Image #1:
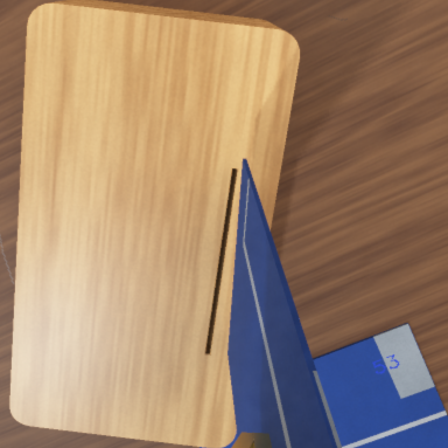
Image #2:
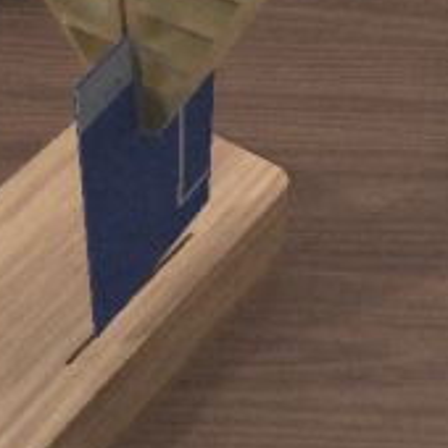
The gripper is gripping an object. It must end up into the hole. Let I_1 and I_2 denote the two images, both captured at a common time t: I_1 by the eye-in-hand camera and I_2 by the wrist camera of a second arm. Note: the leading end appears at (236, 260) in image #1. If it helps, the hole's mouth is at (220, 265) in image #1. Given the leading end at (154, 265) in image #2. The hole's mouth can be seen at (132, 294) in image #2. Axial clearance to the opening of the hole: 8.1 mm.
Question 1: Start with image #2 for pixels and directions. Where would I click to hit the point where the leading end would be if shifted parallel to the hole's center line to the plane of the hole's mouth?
(154, 285)

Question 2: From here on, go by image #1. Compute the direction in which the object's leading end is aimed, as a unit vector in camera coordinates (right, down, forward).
[0.02, -0.29, 0.96]

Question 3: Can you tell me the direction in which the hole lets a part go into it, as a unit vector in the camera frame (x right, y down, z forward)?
[0.04, -0.26, 0.97]

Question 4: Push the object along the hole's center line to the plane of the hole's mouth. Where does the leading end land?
(234, 246)

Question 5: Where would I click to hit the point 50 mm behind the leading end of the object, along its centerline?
(264, 411)

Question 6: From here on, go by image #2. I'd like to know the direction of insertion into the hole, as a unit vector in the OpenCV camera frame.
[-0.02, 0.67, 0.74]

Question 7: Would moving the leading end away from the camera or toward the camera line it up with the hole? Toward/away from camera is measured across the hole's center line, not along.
toward

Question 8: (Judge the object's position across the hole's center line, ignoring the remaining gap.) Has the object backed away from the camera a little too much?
Yes

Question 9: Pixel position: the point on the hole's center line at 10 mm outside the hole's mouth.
(131, 270)

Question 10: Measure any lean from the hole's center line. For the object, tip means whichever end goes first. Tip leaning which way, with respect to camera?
Away from the camera.

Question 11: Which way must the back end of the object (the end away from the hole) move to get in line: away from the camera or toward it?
Away from the camera

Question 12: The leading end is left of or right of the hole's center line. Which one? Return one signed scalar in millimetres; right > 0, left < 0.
5.9

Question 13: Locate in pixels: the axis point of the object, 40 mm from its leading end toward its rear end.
(153, 162)

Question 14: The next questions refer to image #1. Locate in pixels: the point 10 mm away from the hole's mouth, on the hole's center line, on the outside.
(222, 285)

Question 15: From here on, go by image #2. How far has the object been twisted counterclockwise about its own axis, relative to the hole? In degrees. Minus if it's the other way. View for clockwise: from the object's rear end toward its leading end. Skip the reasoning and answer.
4

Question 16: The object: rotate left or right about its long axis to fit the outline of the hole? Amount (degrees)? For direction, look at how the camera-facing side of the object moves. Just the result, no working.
left, 4°

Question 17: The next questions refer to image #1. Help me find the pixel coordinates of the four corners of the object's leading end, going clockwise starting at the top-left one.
(242, 163), (245, 163), (231, 348), (227, 348)
